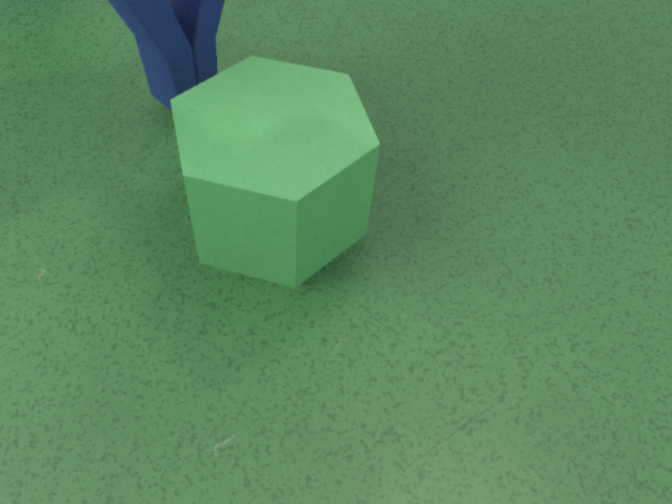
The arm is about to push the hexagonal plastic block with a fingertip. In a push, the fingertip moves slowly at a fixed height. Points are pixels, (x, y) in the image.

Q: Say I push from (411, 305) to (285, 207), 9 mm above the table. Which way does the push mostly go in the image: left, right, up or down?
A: left

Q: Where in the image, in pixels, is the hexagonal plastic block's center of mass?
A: (273, 169)

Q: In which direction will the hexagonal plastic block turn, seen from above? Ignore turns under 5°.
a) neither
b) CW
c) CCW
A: a
